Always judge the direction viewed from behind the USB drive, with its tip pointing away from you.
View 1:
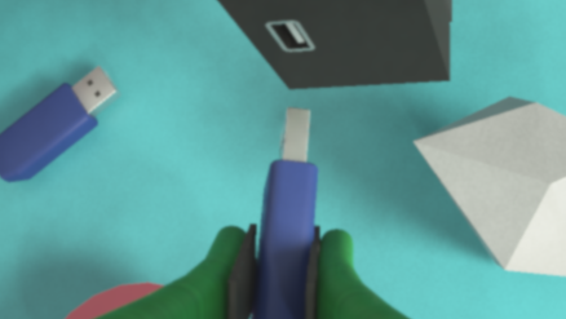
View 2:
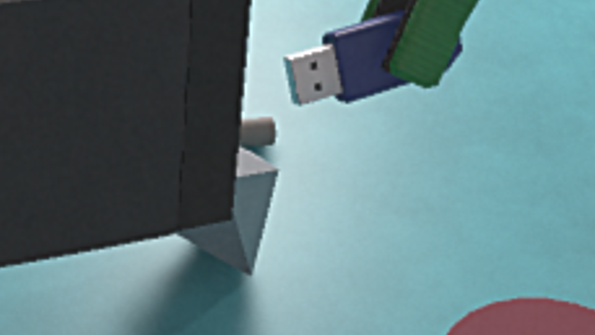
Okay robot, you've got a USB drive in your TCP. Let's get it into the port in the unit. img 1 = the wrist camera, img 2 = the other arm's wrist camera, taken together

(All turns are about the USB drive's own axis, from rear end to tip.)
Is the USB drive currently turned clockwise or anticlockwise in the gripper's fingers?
Clockwise
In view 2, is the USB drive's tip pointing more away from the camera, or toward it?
Toward
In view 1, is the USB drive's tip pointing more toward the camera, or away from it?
Away
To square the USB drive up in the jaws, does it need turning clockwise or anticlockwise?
Anticlockwise
